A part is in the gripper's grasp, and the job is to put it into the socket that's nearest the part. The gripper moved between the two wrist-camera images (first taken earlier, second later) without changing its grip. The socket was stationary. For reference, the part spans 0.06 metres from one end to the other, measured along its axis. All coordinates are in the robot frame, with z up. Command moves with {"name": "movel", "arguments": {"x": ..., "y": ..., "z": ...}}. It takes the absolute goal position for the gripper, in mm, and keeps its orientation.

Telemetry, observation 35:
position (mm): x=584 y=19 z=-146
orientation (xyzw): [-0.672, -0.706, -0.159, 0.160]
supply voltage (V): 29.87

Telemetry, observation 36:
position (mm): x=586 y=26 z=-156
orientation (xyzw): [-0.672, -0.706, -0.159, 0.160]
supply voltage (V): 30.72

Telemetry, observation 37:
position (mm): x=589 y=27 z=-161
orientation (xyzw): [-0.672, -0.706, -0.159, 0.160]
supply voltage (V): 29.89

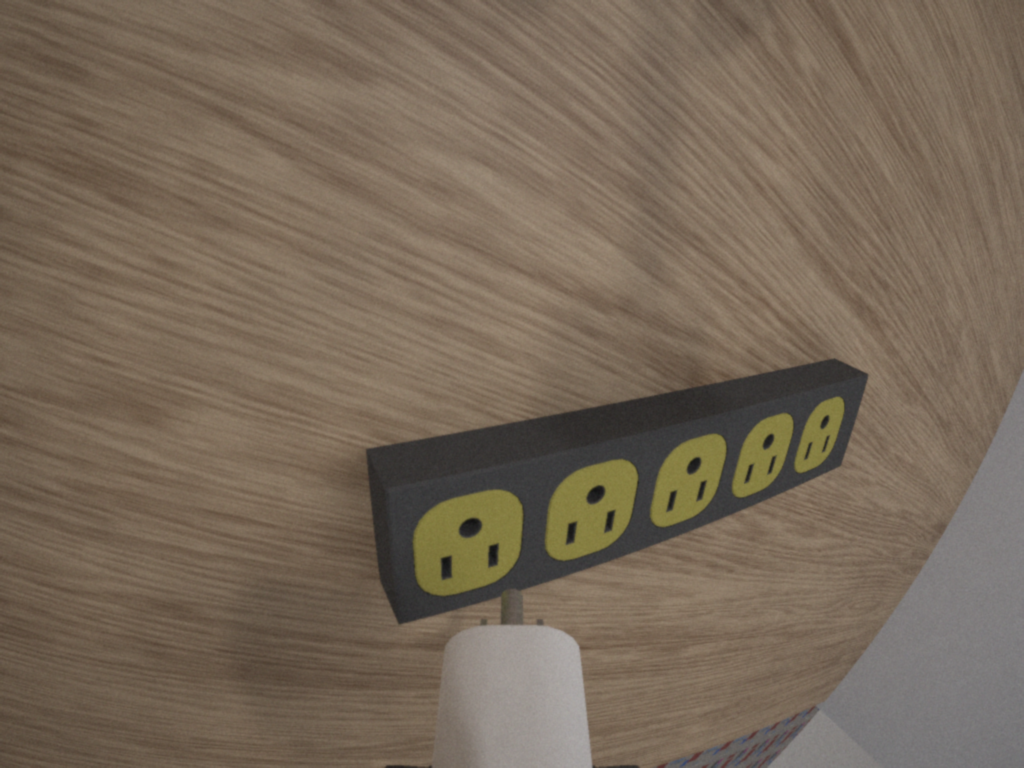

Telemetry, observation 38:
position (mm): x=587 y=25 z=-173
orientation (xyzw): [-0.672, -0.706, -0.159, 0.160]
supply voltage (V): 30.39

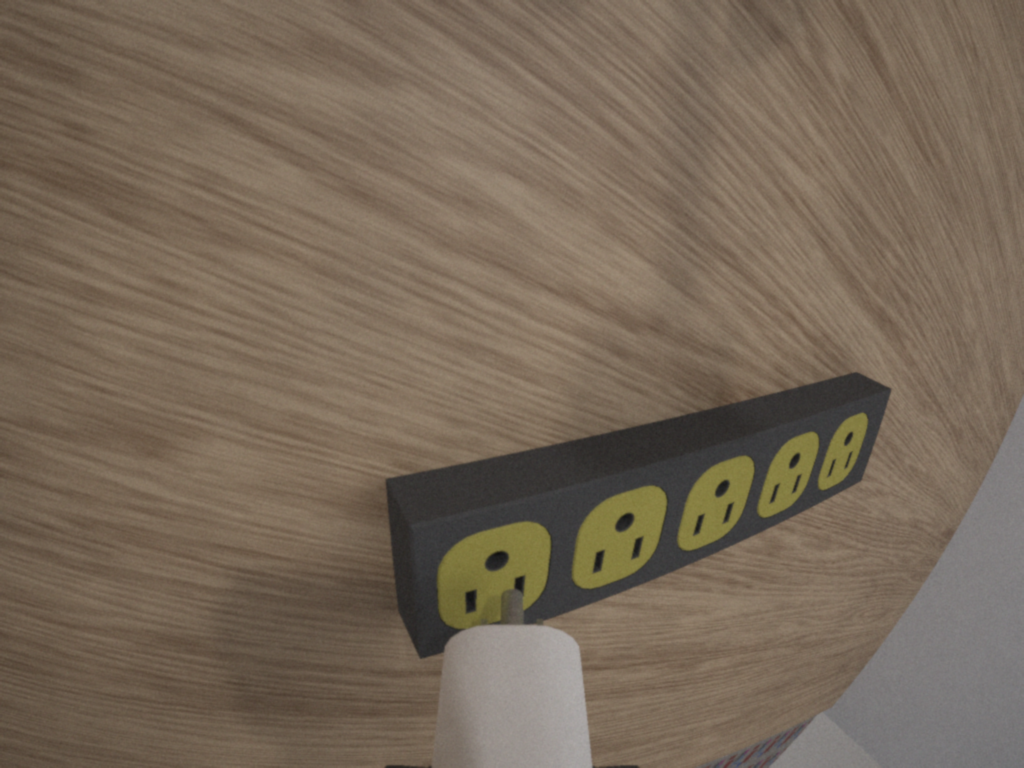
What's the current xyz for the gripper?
x=587 y=25 z=-173
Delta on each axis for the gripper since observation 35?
x=3 y=6 z=-27
